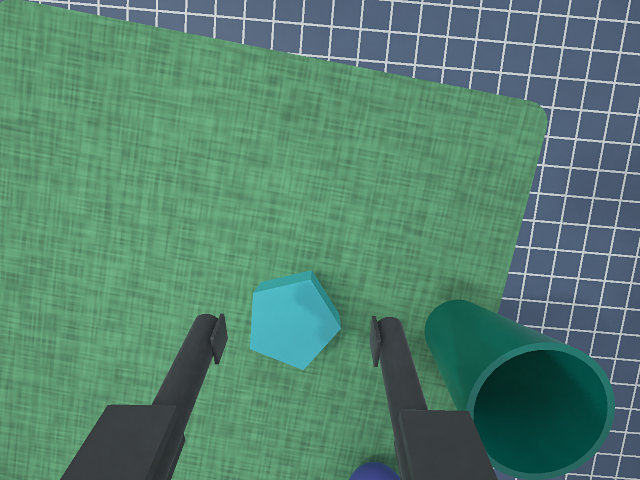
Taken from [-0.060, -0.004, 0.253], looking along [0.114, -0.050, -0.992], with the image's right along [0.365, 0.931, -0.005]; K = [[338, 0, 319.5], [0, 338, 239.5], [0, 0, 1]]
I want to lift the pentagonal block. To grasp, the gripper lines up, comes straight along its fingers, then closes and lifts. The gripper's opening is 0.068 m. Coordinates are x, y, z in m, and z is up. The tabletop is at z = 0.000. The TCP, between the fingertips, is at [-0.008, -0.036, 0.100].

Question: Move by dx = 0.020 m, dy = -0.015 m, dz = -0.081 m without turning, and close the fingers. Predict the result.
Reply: It's held firmly, and lifts cleanly.

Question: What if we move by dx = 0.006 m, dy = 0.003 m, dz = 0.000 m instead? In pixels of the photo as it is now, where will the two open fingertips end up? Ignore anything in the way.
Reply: [236, 334] and [380, 336]

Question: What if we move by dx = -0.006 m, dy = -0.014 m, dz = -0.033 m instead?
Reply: [215, 302] and [334, 304]

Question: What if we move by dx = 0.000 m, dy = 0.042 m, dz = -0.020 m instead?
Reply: [310, 283] and [439, 285]

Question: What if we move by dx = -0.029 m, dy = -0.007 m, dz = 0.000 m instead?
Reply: [187, 274] and [334, 276]

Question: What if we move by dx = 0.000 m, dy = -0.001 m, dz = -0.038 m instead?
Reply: [242, 302] and [358, 304]

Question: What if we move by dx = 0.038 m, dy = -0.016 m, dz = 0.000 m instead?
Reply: [227, 406] and [366, 408]

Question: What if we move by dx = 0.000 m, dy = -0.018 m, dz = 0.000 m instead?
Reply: [192, 338] and [335, 341]

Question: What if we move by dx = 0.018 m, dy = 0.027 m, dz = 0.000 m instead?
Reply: [293, 339] and [437, 342]
